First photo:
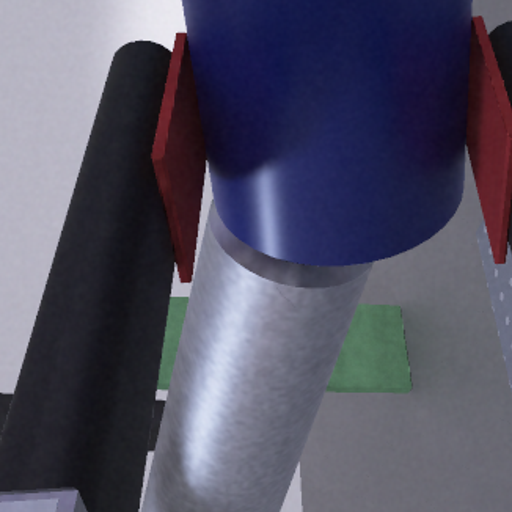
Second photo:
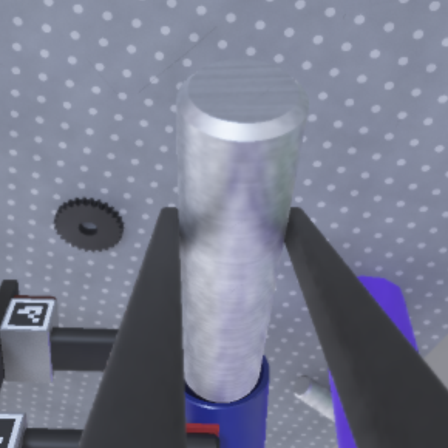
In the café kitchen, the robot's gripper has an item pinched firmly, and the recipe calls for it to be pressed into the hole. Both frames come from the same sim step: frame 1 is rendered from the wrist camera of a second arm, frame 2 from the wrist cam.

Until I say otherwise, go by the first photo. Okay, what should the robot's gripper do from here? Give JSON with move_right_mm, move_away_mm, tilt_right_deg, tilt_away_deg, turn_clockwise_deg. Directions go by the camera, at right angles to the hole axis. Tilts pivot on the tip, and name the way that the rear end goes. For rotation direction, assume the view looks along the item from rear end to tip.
{"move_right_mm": 5.5, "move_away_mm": -0.5, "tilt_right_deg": 17, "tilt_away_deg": -1, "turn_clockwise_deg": 0}
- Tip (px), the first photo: (298, 213)
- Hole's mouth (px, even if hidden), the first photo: (338, 182)
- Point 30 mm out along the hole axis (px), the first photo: (347, 343)
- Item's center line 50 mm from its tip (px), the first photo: (229, 444)
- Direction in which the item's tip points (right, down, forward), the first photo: [0.26, -0.80, -0.53]
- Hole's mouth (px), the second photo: (217, 366)
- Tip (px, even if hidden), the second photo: (220, 367)
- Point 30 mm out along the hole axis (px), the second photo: (218, 288)
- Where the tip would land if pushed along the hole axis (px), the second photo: (220, 380)
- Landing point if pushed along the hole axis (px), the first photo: (295, 183)

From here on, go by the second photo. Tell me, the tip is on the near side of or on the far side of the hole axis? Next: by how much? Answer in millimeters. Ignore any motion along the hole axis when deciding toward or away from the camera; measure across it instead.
Near side, 5.5 mm

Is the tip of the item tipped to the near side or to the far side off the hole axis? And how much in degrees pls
Far side, 17°
